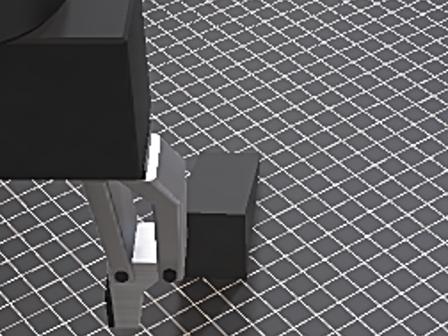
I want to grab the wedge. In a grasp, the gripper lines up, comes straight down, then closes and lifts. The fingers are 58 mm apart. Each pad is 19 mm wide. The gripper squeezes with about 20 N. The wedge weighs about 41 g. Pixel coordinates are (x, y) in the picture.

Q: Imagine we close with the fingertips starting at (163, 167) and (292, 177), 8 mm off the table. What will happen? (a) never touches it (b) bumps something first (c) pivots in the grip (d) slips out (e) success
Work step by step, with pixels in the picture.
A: Way in: clear.
The fingers overlap it by 8 mm from their tips.
Width at the pads: 28 mm
Once gripped, the pads press on it about 5° from head-on.
Weight: about 41 g
Center of mass: (218, 210), 31 mm horizontally from the middle of where it's gripped
The pads can hold that.
Answer: e
